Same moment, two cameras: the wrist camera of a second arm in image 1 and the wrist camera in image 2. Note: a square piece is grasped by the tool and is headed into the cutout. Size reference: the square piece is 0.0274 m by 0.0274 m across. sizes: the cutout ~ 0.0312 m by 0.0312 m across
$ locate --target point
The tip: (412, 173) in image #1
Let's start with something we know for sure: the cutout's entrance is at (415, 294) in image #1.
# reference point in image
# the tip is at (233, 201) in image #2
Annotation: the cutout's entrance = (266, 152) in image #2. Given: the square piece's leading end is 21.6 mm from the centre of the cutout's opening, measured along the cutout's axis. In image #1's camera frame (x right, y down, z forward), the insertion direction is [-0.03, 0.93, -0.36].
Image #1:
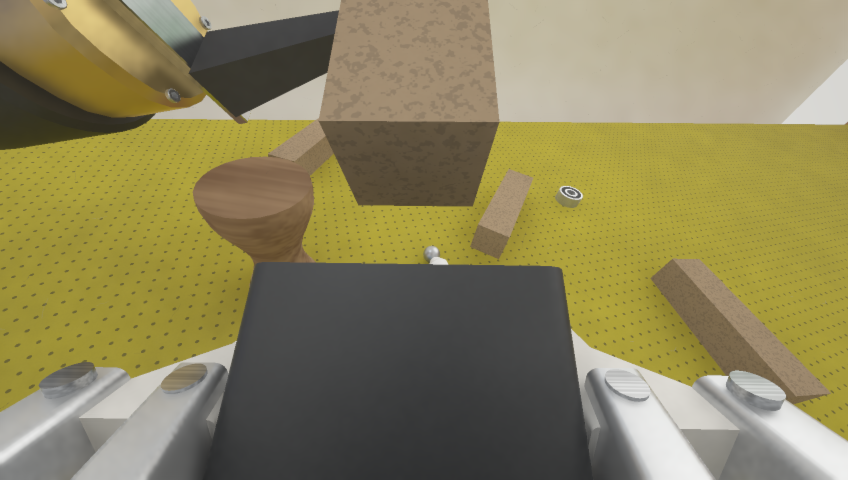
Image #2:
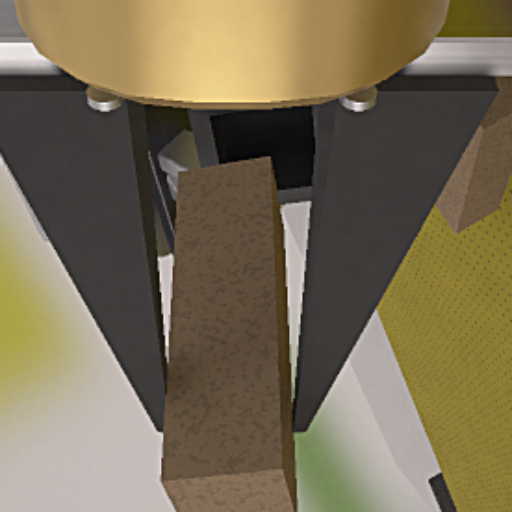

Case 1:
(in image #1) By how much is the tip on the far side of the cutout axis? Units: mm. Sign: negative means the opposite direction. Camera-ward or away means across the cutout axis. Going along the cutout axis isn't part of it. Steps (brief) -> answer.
Image #1: tip at (412, 173), cutout at (415, 294)
Image #2: tip at (233, 201), cutout at (266, 152)
Let g be the gap along the axis, d the offset away from image #1's camera, and s the offset to the right in image #1
s ≈ -1.5 mm
In image #1 it looks 23.1 mm out along the axis: 0.98 g - 0.18 d = 23.1
In image #2 it looks -10.6 mm across the axis (right is positive): 0.98 d + 0.19 s = -10.6
Solving: g = 21.6 mm, d = -10.5 mm
=> -10.5
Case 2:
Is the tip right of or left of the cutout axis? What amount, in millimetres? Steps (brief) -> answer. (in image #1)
Tip at (412, 173), cutout at (415, 294)
Gap along the axis ≈ 21.6 mm
Pushed straight in, it lands at (407, 282)
Its miss has a component of 8.0 px left
Scale that way ≈ 5.39 px/mm
Offset = 8.0 / 5.39 = 1.5 mm
=> 1.5 mm left
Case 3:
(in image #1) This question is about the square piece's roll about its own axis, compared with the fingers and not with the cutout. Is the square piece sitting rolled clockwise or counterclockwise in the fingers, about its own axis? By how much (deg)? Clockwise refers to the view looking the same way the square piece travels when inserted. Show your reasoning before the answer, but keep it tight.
Across its tip, its midline runs from (342, 172) to (483, 173)
Square in the fingers, that would run from (347, 180) to (484, 165)
So it's rolled about 11° counterclockwise
=> 11° counterclockwise
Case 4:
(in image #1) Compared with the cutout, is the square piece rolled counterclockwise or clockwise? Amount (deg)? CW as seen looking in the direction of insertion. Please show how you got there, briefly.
Across its tip, its midline runs from (342, 172) to (483, 173)
Matched to the cutout, that would run from (343, 173) to (483, 172)
So it's rolled about 2° counterclockwise
=> 2° counterclockwise
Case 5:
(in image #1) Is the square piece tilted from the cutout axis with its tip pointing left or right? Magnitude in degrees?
1° right
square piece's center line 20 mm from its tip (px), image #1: (415, 95)
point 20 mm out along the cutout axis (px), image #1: (418, 206)
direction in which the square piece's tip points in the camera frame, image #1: [-0.02, 0.93, -0.36]
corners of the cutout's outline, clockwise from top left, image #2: (209, 116), (311, 101), (319, 185), (226, 197)
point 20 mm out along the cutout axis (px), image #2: (268, 194)
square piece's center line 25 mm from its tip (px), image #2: (233, 259)
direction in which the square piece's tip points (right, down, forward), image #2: [0.00, -0.83, 0.55]
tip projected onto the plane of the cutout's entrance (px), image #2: (233, 155)
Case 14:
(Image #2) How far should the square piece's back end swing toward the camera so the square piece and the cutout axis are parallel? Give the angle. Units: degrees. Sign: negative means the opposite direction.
-1
